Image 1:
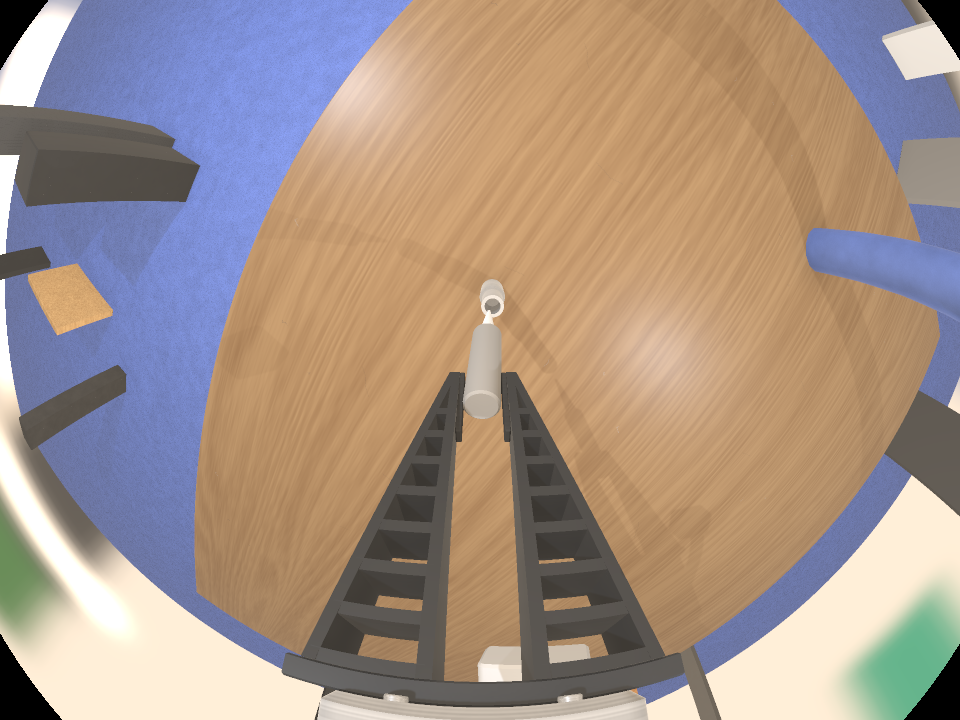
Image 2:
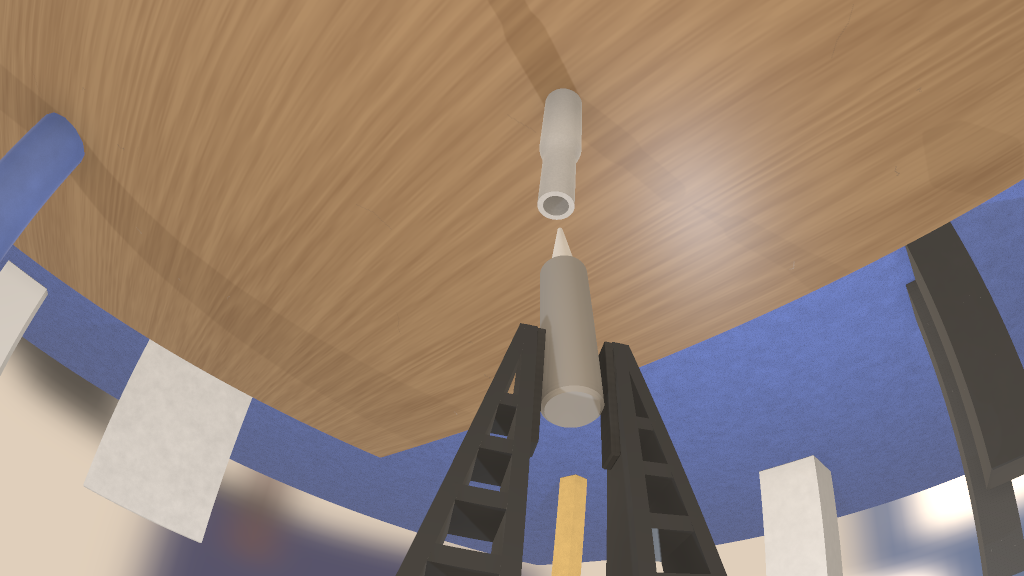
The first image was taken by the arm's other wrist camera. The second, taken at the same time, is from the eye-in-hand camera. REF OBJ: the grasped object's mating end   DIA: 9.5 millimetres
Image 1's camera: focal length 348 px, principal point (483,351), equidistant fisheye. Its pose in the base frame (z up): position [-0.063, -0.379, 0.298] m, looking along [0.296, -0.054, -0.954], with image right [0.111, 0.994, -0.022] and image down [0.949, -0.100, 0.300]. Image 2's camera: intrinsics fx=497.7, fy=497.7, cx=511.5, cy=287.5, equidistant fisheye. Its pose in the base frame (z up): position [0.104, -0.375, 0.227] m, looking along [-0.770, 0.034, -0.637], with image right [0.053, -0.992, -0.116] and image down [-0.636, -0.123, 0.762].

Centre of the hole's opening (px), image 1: (492,306)
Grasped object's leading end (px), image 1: (489,311)
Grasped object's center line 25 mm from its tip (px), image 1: (487,331)
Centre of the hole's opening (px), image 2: (555,205)
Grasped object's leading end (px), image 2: (560,229)
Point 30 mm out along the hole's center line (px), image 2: (551,260)
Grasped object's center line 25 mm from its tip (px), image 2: (562,266)
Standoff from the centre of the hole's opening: 14.1 mm
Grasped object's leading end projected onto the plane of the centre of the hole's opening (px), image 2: (561,205)
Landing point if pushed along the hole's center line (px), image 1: (489,307)
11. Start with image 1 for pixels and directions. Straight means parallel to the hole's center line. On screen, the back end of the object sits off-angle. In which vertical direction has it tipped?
Down
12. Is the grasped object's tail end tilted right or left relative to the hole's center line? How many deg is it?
1.6° left
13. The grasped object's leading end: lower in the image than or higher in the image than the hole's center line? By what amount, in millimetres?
0.7 mm lower
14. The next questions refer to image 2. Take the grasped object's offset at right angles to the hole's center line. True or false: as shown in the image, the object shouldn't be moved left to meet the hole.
False
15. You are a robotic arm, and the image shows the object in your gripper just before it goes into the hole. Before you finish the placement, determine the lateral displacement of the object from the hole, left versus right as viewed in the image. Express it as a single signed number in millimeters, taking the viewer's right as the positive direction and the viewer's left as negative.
+2.3 mm
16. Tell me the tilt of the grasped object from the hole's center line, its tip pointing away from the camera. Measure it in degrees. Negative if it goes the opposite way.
14.3
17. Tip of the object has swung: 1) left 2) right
1
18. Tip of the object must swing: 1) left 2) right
2
